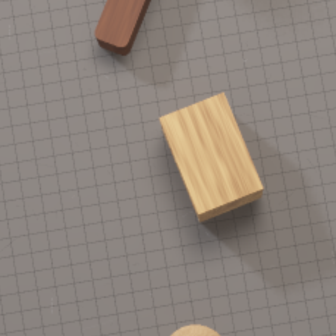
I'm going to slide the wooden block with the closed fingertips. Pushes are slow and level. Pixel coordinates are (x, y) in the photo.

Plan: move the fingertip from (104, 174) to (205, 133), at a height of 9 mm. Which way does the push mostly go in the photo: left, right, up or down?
right

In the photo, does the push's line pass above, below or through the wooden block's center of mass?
Above it

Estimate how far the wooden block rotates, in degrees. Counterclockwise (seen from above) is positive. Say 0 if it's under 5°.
-33
